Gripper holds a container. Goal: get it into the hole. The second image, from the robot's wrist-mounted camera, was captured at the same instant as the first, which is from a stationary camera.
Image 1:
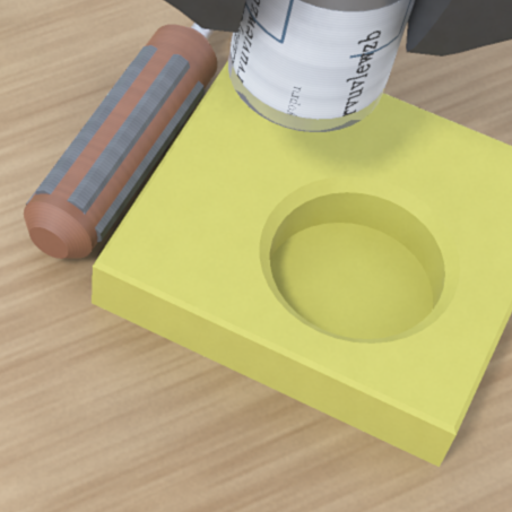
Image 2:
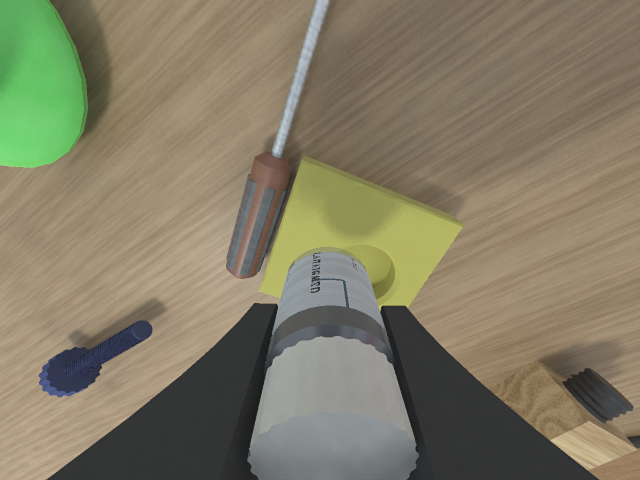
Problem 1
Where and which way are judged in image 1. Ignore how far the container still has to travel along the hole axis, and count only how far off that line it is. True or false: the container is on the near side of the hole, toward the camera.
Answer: False

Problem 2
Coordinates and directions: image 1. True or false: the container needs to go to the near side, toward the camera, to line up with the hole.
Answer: True

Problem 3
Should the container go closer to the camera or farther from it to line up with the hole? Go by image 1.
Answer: Closer

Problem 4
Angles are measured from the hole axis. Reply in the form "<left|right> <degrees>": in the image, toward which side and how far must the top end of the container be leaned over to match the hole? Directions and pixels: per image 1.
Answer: left 2

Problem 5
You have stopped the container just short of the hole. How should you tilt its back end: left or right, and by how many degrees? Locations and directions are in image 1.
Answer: Left, 2°

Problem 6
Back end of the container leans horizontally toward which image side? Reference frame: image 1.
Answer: Right

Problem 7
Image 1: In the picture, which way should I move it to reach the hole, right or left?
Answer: right

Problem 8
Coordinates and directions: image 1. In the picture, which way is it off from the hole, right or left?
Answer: left
